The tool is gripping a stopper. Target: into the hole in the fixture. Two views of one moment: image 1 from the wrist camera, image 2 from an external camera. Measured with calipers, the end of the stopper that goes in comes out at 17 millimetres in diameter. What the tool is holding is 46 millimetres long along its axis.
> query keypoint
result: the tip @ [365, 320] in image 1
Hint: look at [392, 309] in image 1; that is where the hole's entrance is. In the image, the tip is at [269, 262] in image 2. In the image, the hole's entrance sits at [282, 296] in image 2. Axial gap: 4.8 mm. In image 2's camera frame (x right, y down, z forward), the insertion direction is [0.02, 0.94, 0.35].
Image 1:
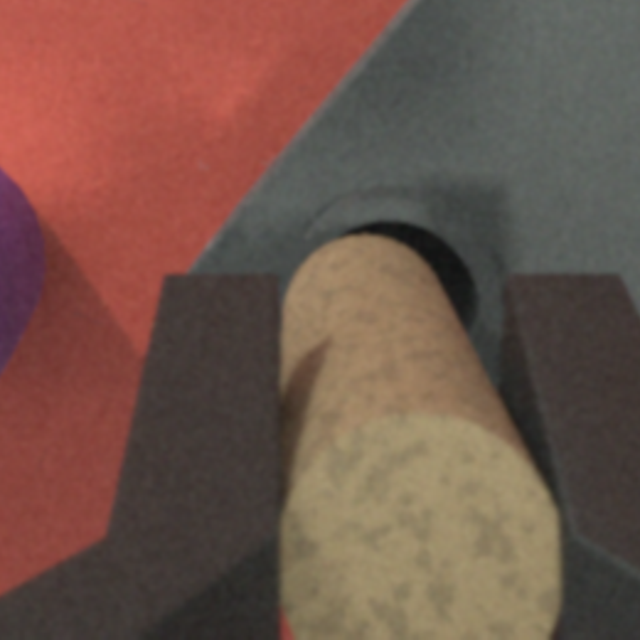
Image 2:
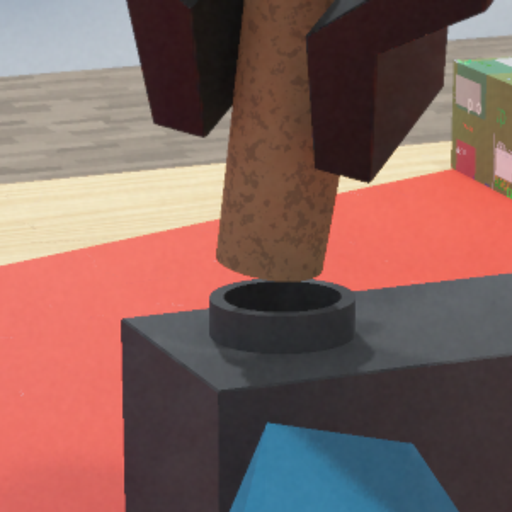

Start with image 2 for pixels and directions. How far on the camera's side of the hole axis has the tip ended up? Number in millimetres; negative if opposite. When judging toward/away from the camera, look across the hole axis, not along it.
-1

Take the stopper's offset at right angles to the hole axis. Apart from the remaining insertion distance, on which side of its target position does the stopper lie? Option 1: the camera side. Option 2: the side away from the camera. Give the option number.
2

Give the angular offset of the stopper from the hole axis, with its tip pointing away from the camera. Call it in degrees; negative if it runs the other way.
+4

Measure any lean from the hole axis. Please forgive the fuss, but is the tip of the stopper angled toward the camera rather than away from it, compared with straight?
No

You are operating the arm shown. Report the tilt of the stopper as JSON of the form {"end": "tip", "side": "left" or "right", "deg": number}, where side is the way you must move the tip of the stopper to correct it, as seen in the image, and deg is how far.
{"end": "tip", "side": "right", "deg": 8}

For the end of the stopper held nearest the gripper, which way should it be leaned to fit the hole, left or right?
left

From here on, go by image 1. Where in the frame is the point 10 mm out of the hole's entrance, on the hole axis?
[385, 343]

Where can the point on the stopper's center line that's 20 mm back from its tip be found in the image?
[383, 401]

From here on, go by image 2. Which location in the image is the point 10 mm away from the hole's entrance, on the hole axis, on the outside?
[282, 229]

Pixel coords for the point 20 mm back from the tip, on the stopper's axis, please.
[288, 131]

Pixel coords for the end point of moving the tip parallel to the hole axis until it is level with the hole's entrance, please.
[269, 294]

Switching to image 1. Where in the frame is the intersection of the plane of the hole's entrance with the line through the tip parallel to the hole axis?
[369, 304]
